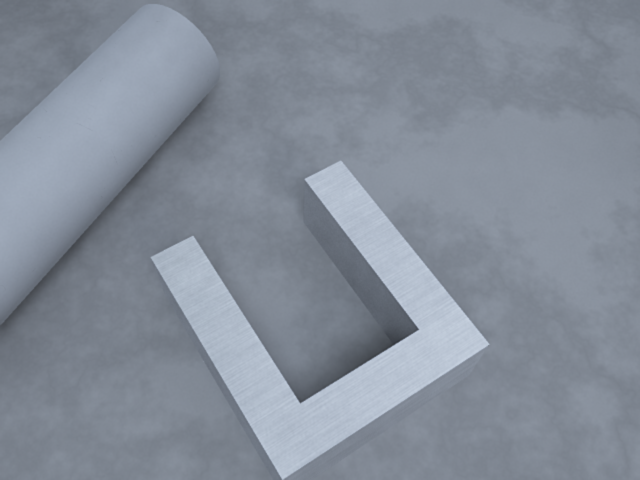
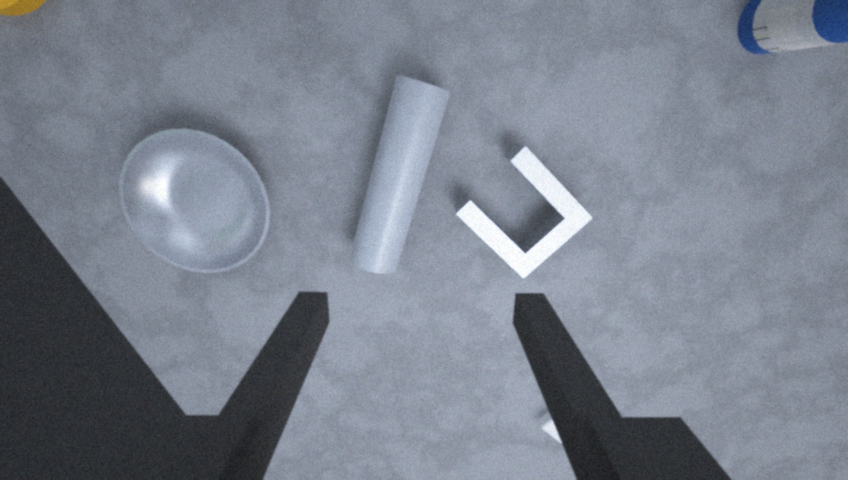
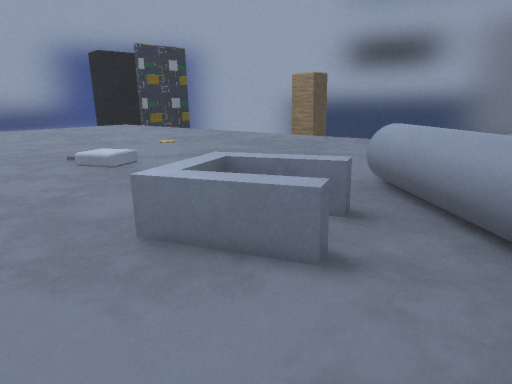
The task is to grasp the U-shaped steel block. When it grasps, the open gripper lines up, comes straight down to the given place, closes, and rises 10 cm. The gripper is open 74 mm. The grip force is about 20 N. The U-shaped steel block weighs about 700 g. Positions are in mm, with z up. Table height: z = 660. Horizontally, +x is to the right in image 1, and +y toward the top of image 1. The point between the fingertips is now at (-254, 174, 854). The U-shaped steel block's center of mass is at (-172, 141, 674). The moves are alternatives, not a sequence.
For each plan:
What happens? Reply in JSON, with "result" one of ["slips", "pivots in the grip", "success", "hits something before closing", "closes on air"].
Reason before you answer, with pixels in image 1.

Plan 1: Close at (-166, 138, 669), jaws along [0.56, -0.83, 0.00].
Open fingertips: (283, 267) and (411, 445)
Their height above the table: 9 mm
Way in: clear.
The fingers overlap it by 20 mm from their tips.
Width at the pads: 15 mm
Once gripped, the pads press on it head-on.
Weight: about 700 g
Center of mass: (325, 334), 27 mm horizontally from the middle of where it's gripped
The pads can hold that.
Answer: {"result": "success"}

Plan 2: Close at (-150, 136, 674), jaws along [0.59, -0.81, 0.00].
Open fingertips: (325, 268) and (470, 444)
Their height above the table: 14 mm
Way in: clear.
The fingers overlap it by 15 mm from their tips.
Width at the pads: 15 mm
Once gripped, the pads press on it head-on.
Weight: about 700 g
Center of mass: (325, 334), 27 mm horizontally from the middle of where it's gripped
The pads can hold that.
Answer: {"result": "success"}
